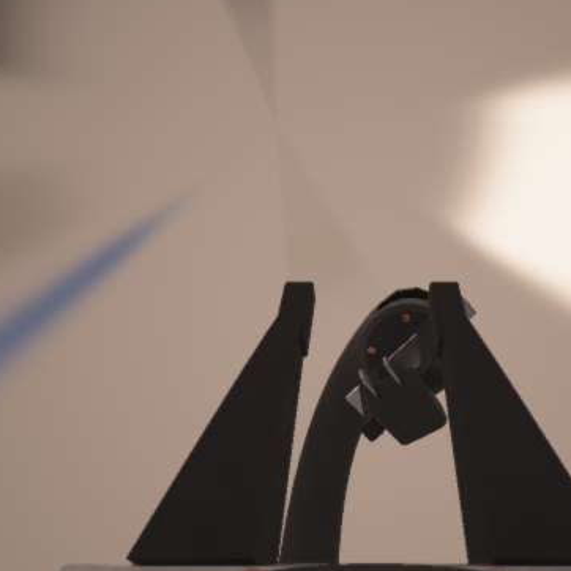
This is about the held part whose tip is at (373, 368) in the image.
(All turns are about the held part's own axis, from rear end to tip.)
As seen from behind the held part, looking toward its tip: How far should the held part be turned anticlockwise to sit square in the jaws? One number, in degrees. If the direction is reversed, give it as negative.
-7
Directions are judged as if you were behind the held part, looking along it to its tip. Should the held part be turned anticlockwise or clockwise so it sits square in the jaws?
clockwise
